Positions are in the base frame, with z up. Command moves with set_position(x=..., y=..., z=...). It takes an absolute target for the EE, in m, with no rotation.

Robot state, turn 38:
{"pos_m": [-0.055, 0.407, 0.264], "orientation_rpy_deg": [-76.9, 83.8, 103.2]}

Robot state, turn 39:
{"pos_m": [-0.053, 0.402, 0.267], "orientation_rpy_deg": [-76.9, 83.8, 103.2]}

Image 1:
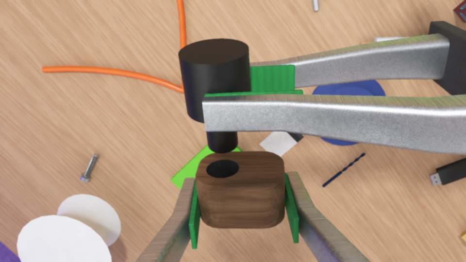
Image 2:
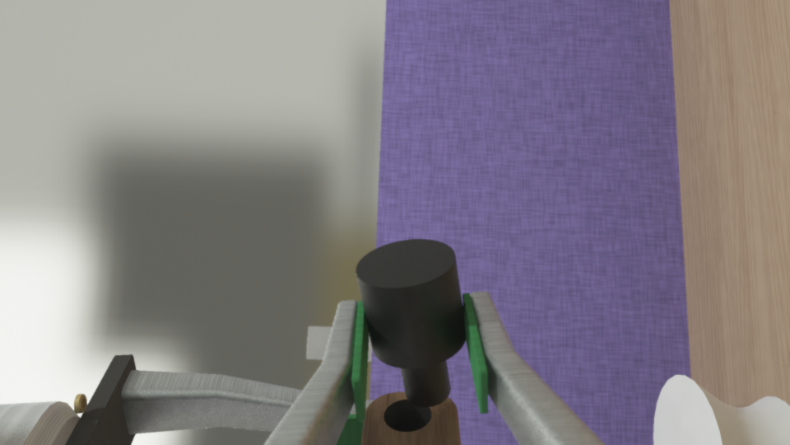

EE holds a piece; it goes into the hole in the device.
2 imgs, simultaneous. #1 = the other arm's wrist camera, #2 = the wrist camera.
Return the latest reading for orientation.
[-76.9, 83.8, 103.2]

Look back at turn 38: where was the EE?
[-0.055, 0.407, 0.264]

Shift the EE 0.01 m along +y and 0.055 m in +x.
set_position(x=0.002, y=0.412, z=0.267)
